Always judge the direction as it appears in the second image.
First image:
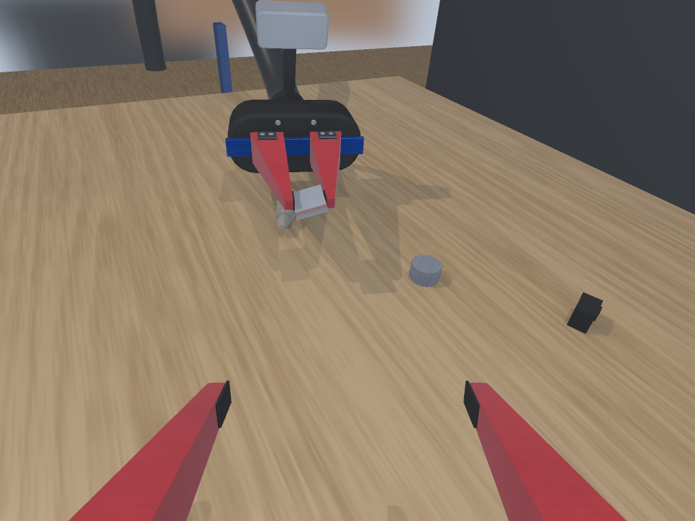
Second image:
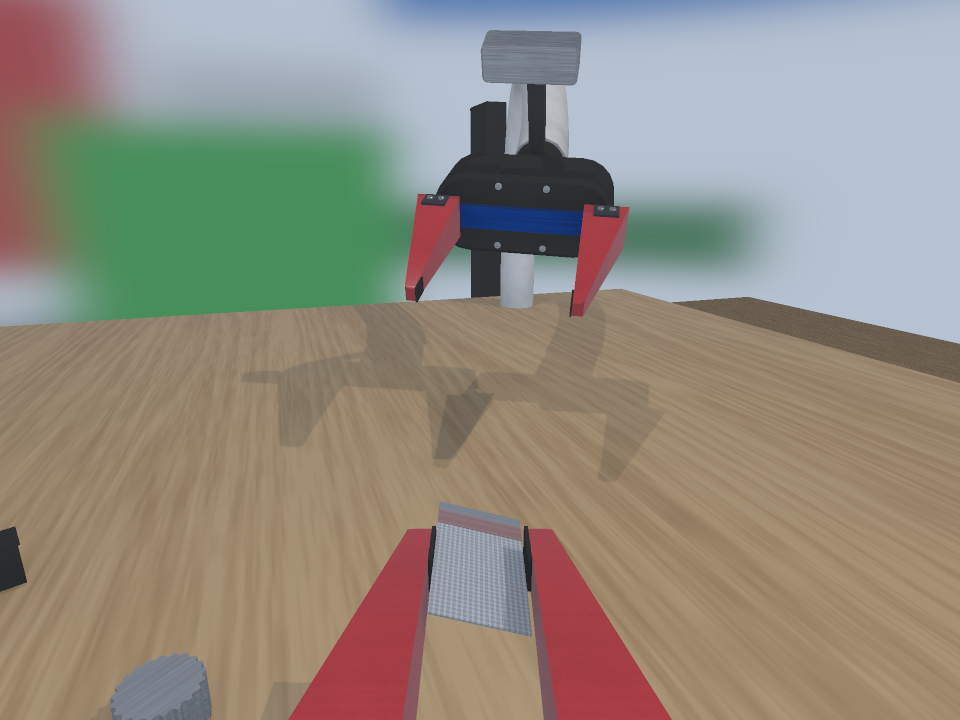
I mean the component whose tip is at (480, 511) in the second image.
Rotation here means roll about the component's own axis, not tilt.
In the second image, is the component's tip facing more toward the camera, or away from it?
Away
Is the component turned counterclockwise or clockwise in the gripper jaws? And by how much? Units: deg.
15° clockwise
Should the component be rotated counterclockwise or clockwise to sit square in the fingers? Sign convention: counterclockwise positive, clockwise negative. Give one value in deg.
+15
